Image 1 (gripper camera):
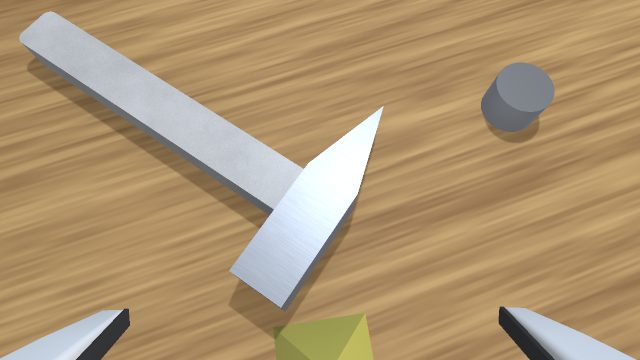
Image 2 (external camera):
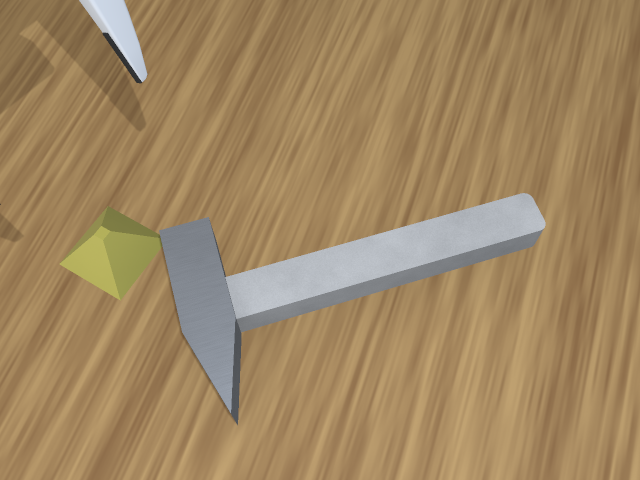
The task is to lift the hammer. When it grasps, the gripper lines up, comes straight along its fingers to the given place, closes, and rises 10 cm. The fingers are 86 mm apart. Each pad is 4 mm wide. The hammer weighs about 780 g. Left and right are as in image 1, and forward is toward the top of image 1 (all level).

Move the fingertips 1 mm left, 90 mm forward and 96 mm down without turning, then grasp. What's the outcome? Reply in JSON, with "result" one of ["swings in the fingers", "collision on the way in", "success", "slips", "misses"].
{"result": "misses"}
